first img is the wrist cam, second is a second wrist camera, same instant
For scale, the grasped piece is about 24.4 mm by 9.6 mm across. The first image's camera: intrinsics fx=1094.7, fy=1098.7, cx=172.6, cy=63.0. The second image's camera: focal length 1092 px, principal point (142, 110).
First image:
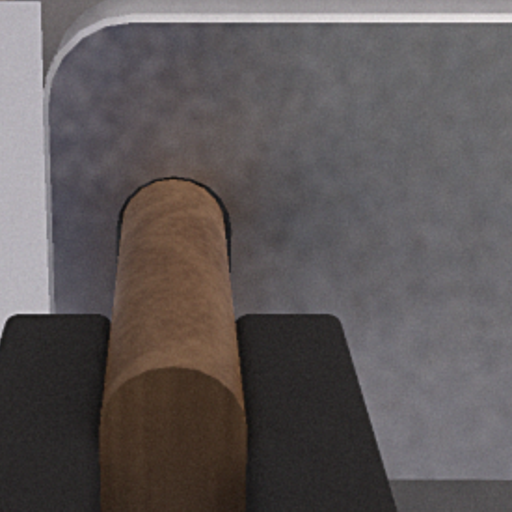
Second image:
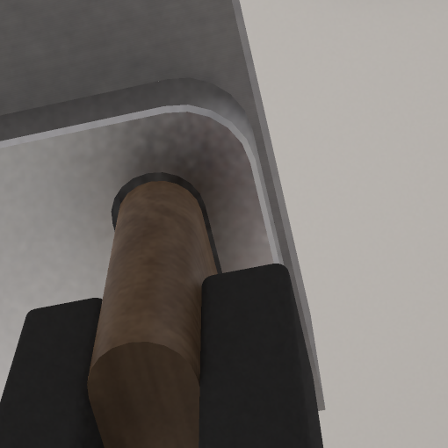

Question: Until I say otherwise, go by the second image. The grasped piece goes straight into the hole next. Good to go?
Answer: Yes. It's lined up and straight, so slide it straight in.
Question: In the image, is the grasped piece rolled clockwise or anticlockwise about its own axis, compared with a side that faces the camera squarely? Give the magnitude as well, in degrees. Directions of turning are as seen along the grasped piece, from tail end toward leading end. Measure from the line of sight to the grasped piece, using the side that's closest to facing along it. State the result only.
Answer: anticlockwise, 17 degrees
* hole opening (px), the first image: (173, 303)
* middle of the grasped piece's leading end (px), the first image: (173, 300)
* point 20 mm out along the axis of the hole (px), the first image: (174, 426)
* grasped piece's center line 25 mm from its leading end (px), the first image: (173, 462)
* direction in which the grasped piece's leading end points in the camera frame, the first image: [0.00, -0.27, 0.96]
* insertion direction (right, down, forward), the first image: [0.00, -0.27, 0.96]
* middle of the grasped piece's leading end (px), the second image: (175, 276)
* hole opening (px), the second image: (174, 272)
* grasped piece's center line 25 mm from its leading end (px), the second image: (167, 409)
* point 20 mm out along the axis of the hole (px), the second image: (167, 373)
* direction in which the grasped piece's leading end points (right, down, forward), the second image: [0.06, -0.36, 0.93]
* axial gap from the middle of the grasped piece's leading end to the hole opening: 0.0002 m
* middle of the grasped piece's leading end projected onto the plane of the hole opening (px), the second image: (175, 275)
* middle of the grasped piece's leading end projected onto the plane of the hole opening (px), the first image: (173, 299)
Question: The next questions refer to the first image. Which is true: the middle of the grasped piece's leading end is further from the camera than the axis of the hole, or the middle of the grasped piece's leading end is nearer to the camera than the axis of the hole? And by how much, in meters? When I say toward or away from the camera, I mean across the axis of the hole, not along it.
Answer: nearer, 0.0004 m
